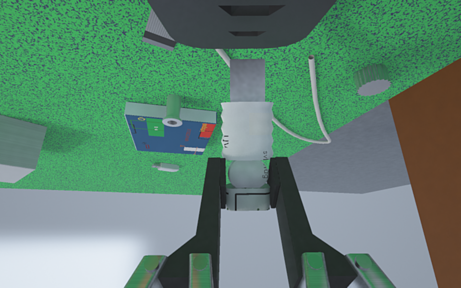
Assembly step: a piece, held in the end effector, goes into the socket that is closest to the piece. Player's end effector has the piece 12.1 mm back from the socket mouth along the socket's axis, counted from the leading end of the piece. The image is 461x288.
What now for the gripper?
It's lined up and straight, so slide it straight in.
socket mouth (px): (246, 33)
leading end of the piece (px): (247, 60)
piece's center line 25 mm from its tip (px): (247, 114)
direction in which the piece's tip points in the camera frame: [-0.01, -1.00, -0.06]
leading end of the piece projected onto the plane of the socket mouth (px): (246, 33)
